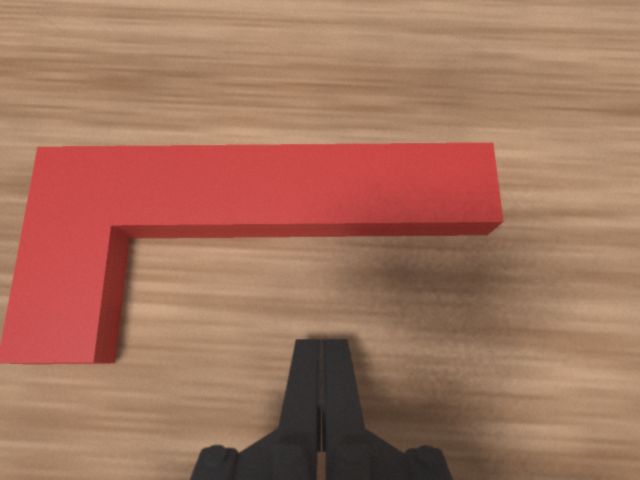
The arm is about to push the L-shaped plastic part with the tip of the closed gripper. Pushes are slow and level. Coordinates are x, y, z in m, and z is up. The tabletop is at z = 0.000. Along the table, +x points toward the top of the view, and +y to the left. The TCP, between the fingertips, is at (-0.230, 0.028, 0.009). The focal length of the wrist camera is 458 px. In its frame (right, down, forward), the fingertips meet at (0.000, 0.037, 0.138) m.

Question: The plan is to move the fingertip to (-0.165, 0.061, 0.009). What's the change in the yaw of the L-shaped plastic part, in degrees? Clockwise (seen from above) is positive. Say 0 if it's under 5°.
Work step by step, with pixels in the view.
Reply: The push goes from (321, 361) to (227, 166).
In the view, it goes mostly up.
The center of mass is at (226, 213).
The push's line passes right of the center of mass.
Pushing up, right of the center of mass, turns it counterclockwise.
Answer: -15
